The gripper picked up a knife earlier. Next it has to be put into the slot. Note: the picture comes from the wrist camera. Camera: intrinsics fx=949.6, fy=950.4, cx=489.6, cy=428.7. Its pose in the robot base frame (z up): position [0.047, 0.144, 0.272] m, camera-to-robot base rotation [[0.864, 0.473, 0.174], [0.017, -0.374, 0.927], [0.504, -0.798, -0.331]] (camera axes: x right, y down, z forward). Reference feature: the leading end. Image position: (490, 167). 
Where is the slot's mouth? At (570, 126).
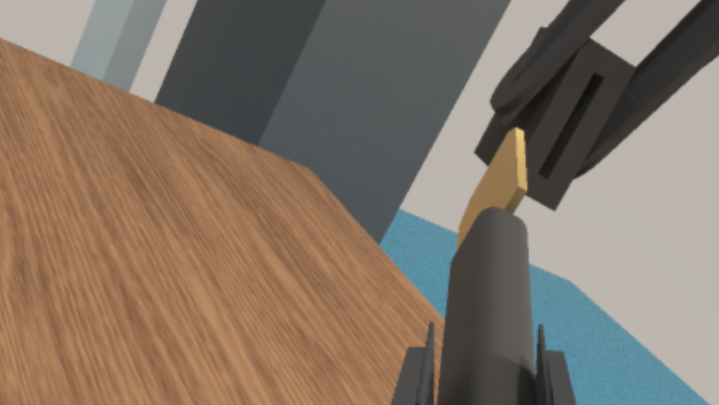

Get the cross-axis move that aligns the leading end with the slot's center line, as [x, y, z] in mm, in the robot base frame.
[14.3, 3.7, 15.9]

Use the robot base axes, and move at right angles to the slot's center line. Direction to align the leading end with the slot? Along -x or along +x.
+x

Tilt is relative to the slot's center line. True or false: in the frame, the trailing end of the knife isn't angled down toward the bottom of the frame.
False

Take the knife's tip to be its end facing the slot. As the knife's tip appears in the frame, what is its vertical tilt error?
Tip tilted up

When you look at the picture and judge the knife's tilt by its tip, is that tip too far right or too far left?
The tip is too far right.

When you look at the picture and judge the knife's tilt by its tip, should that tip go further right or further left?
The tip should go further left.

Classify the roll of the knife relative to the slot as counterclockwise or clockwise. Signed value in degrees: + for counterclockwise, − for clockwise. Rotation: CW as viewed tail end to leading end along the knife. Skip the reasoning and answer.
1

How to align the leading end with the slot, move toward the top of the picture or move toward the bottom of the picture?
up

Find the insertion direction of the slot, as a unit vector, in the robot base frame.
[-0.20, 0.98, -0.05]

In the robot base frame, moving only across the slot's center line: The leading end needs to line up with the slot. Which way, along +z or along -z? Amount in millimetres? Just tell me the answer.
16 mm +z

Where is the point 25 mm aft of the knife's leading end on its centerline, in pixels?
(489, 212)

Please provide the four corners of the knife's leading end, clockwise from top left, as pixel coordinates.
(508, 132), (511, 134), (474, 200), (470, 198)

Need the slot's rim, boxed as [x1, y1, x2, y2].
[537, 71, 604, 180]

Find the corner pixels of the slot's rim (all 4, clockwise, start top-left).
(594, 71), (604, 77), (547, 180), (537, 174)

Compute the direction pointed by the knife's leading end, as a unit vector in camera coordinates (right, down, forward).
[0.01, -0.58, 0.82]

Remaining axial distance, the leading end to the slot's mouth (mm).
12 mm

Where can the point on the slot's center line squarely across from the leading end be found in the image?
(584, 134)

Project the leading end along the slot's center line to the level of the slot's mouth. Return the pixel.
(481, 158)
